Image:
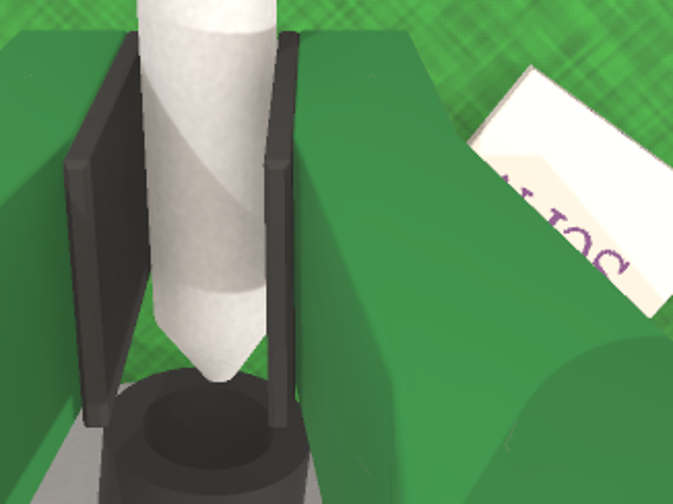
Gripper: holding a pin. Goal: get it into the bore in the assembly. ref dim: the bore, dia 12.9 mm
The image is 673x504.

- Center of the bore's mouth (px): (209, 425)
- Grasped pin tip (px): (219, 372)
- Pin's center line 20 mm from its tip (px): (213, 179)
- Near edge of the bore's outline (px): (204, 469)
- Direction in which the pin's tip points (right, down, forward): [0.00, 0.95, 0.31]
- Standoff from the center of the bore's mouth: 6.3 mm
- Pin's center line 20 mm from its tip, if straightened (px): (239, 173)
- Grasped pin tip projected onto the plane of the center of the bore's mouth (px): (213, 431)
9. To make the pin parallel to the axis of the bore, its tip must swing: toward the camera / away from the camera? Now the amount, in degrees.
4° toward
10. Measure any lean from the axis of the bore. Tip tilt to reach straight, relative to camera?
4° toward the camera.
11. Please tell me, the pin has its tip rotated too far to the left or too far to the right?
Too far to the right.
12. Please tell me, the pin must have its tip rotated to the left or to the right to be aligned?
To the left.
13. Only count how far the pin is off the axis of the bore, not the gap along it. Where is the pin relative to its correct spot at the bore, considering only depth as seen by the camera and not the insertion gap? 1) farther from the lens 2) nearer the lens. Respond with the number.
2
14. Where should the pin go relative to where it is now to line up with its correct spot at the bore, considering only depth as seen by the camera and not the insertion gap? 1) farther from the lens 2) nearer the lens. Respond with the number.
1
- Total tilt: 7°
